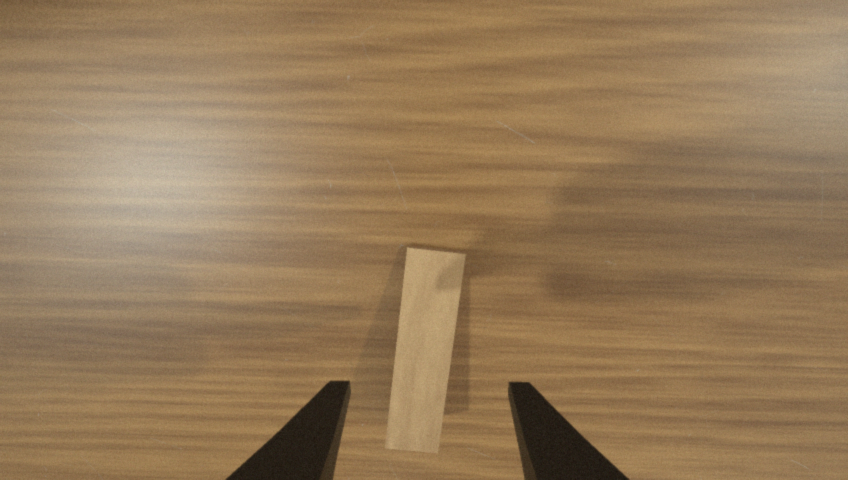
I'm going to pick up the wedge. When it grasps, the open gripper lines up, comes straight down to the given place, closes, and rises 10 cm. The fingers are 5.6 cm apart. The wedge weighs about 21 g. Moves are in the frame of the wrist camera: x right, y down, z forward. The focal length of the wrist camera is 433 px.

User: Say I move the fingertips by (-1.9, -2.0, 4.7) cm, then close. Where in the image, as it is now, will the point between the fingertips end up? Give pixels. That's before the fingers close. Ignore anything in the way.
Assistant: (387, 309)

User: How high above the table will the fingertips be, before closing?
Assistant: 0.7 cm

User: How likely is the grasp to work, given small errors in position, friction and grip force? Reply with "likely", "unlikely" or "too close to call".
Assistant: unlikely

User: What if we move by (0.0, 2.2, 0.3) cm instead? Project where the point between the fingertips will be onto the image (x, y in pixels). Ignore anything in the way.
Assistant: (429, 445)

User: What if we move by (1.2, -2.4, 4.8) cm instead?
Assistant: (453, 301)

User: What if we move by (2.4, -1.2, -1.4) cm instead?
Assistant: (503, 364)

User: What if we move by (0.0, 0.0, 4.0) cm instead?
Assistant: (428, 356)
